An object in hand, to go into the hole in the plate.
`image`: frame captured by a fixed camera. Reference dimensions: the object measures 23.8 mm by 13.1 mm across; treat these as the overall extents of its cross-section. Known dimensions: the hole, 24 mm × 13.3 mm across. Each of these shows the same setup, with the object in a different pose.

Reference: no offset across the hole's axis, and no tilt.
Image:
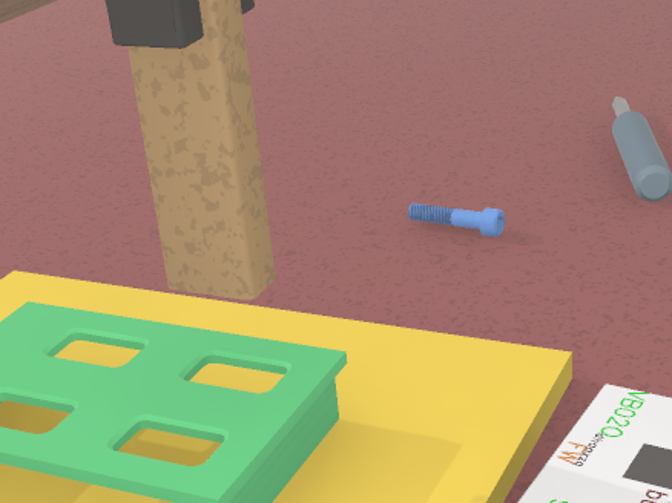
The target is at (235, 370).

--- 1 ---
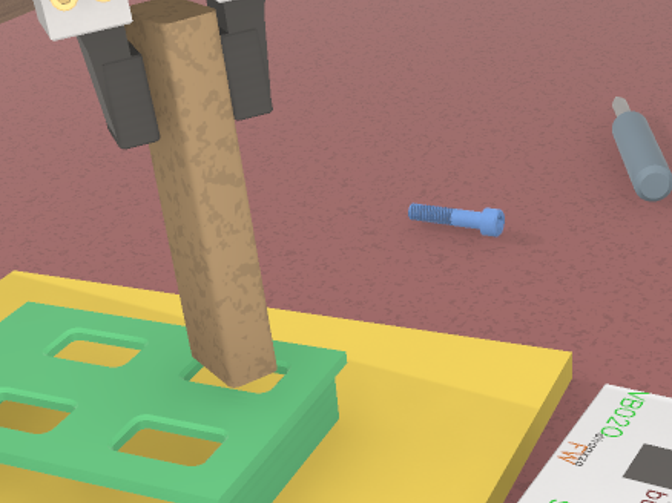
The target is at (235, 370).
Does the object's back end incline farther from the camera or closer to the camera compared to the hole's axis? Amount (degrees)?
farther, 1°
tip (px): (233, 361)

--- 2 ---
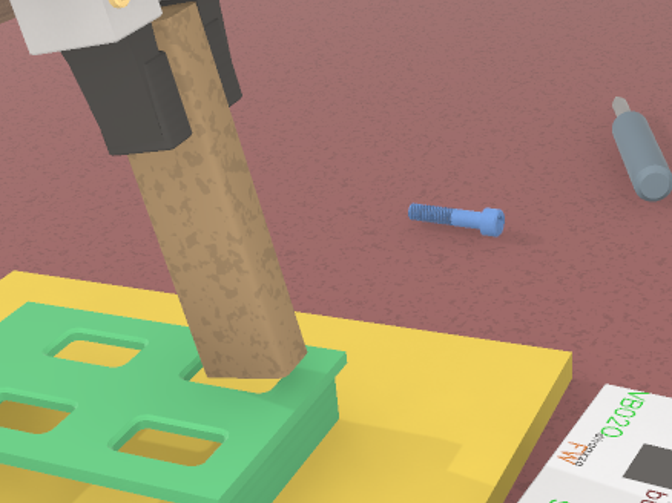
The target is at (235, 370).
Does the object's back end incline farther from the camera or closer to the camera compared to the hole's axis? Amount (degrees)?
farther, 4°
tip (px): (256, 364)

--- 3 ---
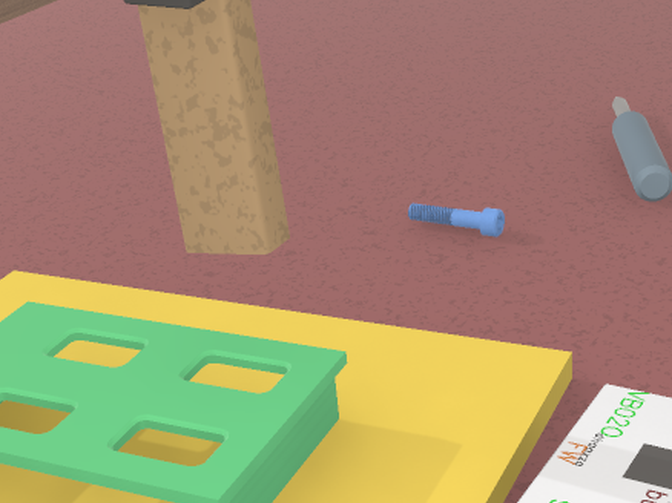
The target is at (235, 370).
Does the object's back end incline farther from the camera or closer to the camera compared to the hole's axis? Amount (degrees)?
farther, 6°
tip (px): (238, 244)

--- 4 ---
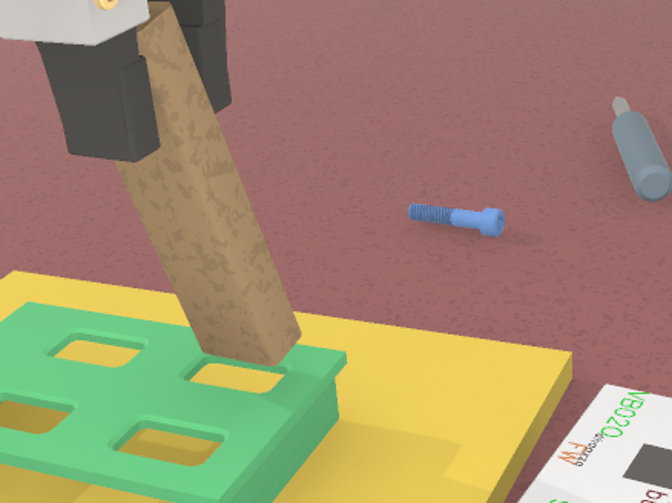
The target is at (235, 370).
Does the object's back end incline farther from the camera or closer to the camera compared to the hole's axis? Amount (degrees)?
closer, 8°
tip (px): (251, 341)

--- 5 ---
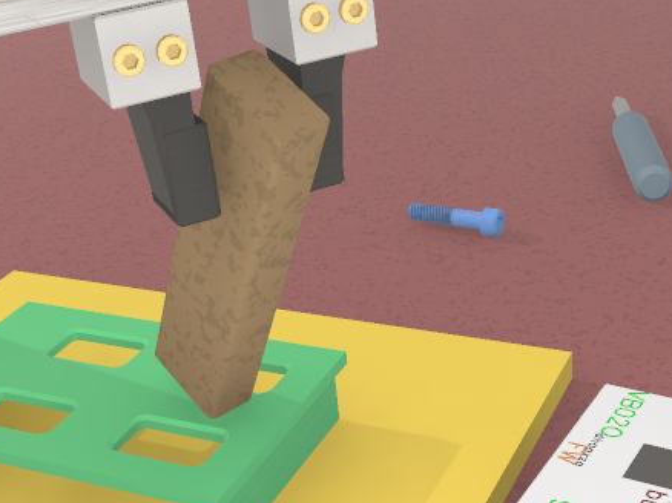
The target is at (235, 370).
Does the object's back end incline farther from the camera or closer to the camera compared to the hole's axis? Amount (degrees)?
closer, 24°
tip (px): (202, 374)

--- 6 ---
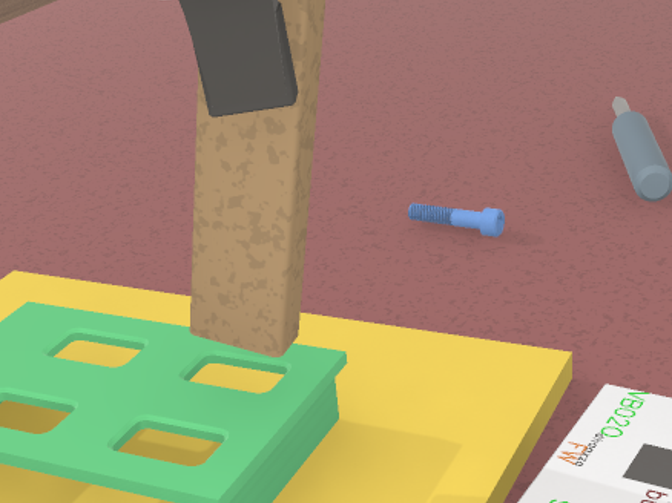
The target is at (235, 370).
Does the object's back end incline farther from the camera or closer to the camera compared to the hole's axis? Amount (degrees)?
closer, 4°
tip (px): (244, 332)

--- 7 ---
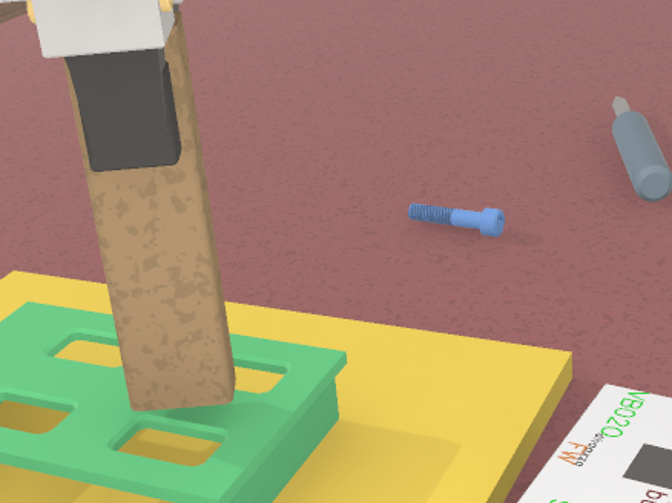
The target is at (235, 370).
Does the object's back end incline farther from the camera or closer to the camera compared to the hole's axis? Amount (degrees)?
0°
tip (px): (184, 392)
